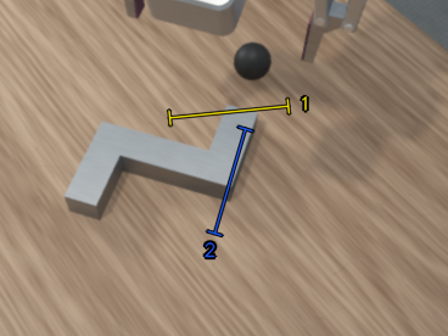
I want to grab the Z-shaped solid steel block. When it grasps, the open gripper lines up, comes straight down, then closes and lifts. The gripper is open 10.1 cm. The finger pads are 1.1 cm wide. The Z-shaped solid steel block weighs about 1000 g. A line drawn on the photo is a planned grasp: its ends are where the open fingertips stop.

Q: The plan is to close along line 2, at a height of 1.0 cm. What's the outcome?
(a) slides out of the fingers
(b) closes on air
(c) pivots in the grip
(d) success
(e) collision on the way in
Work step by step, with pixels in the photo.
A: Open fingertips: [214, 233] and [245, 129]
Way in: a finger hits the Z-shaped solid steel block at [240, 118].
Answer: e
